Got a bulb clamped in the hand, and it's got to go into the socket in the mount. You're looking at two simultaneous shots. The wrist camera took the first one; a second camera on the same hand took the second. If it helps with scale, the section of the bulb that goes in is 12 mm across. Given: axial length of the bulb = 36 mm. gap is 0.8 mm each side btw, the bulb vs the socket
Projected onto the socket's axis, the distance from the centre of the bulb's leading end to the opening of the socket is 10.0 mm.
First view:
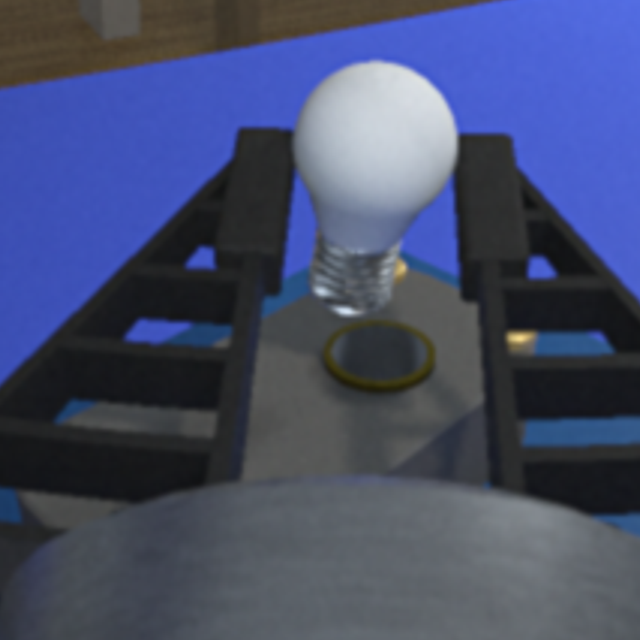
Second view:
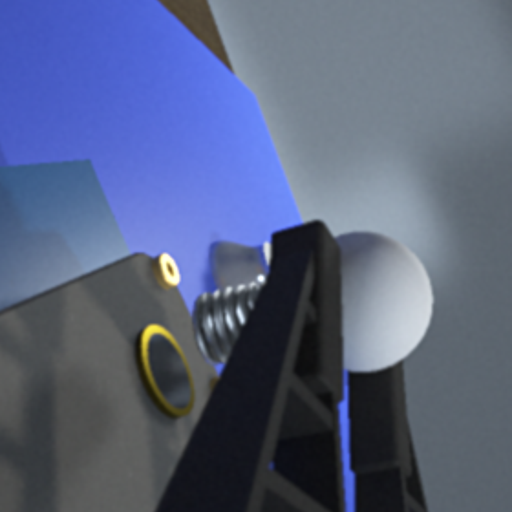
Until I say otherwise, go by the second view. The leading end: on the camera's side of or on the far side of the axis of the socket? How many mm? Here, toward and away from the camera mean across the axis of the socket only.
Camera's side, 2.7 mm
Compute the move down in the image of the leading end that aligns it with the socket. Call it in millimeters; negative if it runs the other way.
4.0
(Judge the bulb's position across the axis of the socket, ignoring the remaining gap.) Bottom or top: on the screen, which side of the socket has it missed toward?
top
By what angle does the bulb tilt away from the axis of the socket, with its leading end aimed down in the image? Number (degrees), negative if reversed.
-11.1
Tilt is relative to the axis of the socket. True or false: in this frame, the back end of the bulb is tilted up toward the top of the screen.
False
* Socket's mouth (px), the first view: (379, 351)
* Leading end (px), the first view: (348, 288)
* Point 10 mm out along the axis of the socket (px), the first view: (381, 294)
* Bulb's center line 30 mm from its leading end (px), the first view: (380, 113)
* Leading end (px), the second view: (206, 329)
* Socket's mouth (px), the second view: (169, 370)
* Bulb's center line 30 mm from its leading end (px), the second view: (392, 295)
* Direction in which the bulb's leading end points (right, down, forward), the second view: [-0.96, 0.20, 0.19]
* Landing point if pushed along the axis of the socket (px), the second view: (153, 350)
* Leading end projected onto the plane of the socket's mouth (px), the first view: (347, 345)
